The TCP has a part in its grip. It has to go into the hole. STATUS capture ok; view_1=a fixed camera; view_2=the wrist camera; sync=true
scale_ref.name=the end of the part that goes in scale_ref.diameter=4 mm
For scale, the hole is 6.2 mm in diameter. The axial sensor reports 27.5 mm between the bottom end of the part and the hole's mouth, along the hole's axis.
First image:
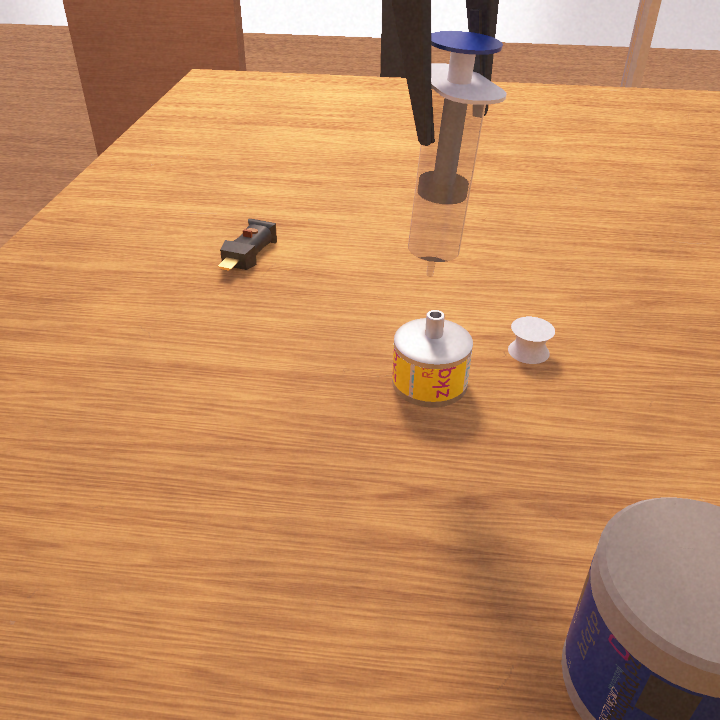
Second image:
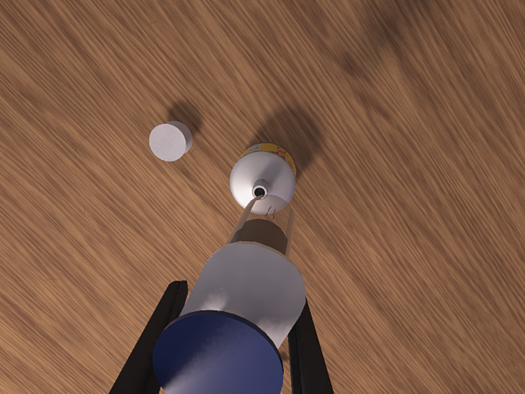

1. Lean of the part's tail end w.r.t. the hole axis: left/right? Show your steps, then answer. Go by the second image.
Tip at [272, 209]
50 mm back along its center line: [256, 256]
If it were straight, that would be at [262, 261]
The difference has a component of 7.5 px left
At about 2.79 px/mm, that's 7.5 / 2.79 = 2.7 mm
Its tail end leans asin(2.7 / 50) = 3° that way, so its tip points right
So: left
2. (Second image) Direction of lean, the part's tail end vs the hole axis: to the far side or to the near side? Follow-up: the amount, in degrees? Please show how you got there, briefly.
Tip at [272, 209]
50 mm back along its center line: [256, 256]
If it were straight, that would be at [262, 261]
The difference has a component of 3.8 px to the near side
At about 2.43 px/mm, that's 3.8 / 2.43 = 1.6 mm
Its tail end leans asin(1.6 / 50) = 2° that way, so its tip points to the far side
So: near side, 2°
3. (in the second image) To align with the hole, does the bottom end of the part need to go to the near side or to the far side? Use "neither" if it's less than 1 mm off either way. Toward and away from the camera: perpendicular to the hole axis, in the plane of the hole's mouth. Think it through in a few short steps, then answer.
The second image: tip at [272, 209], hole at [259, 192]
The first image: tip at [429, 275], hole at [435, 314]
Let g be the gap along the axis, d the offset away from the second image's camera, and s the offset to the right in the second image
s ≈ 8.6 mm
In the second image it looks 5.9 mm out along the axis: 0.35 g + 0.94 d - 0.06 s = 5.9
In the first image it looks 18.3 mm out along the axis: 0.83 g + 0.43 d - 0.36 s = 18.3
Solving: g = 27.6 mm, d = -3.4 mm
So: far side
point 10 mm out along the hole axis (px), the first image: [437, 297]
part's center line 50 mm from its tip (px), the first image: [445, 173]
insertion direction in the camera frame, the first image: [-0.01, 0.79, 0.61]
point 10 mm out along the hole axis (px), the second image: [257, 198]
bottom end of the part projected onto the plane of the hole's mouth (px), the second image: [275, 190]
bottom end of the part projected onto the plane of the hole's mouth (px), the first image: [425, 323]
